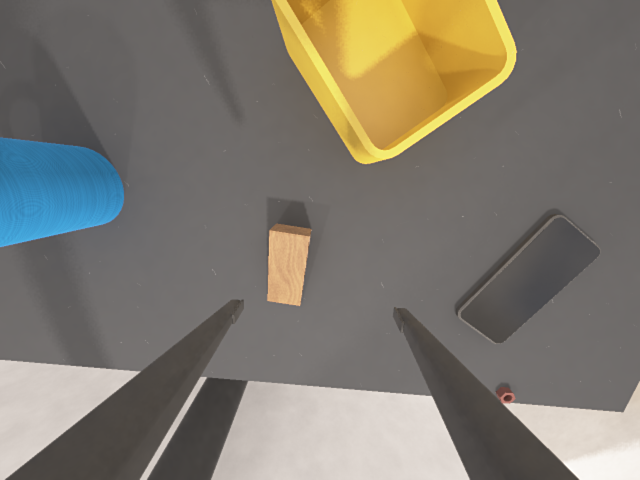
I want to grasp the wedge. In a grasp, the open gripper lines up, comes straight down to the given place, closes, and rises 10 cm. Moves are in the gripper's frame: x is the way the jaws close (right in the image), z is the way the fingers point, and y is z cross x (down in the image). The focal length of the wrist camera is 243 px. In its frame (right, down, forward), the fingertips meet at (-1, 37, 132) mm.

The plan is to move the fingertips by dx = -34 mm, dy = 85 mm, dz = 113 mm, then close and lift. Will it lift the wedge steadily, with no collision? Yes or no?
No
